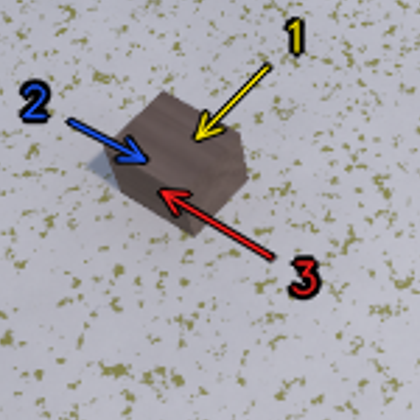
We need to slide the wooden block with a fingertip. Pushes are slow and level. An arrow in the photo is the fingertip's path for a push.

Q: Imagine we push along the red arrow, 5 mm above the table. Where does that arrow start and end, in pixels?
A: From (271, 257) to (163, 192)

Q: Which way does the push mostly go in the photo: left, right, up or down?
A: left

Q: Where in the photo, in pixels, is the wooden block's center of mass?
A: (178, 163)

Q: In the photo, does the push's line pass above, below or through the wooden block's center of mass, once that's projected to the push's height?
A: Below it

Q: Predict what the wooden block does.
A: It slides, and turns clockwise by about 55° (seen from above).
